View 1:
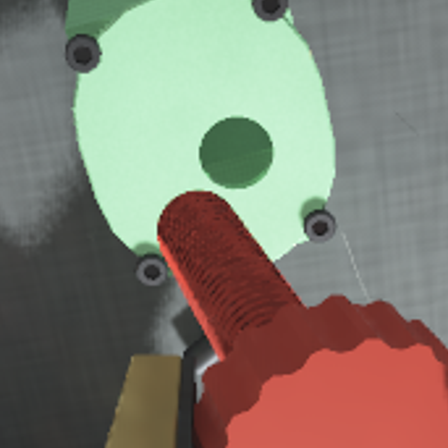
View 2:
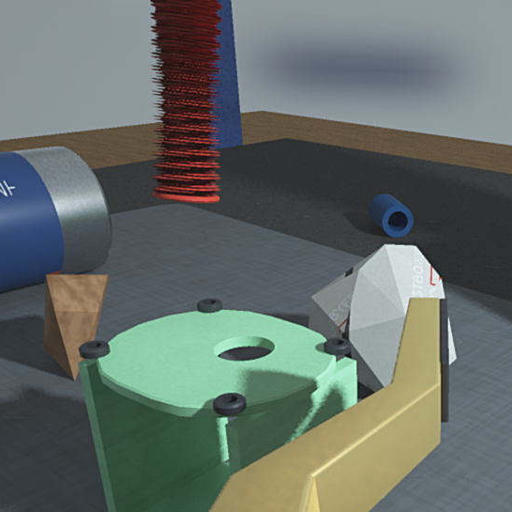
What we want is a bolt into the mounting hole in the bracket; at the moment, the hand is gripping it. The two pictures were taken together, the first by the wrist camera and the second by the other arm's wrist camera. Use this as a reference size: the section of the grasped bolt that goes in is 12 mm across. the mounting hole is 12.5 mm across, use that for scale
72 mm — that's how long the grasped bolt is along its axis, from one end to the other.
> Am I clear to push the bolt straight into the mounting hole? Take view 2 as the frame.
Not yet. Tilt the bolt's back end 6° left and 8° towards the camera, pivoting on its tip. Move the bolt 7.9 mm right and 3.1 mm away from the camera. Then slide it straight in.
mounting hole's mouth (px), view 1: (236, 153)
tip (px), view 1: (195, 228)
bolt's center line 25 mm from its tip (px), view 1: (236, 293)
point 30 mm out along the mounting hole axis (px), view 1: (252, 225)
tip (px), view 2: (186, 199)
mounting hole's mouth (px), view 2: (244, 348)
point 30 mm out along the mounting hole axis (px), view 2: (231, 207)
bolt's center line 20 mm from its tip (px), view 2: (186, 83)
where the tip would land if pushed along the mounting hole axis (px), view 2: (205, 358)
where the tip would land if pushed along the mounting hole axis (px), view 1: (185, 150)

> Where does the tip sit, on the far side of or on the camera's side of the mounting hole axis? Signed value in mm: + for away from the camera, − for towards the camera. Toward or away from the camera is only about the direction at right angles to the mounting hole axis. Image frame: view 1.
-2.1

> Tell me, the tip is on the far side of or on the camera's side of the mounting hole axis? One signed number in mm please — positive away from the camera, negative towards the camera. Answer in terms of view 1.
-2.1
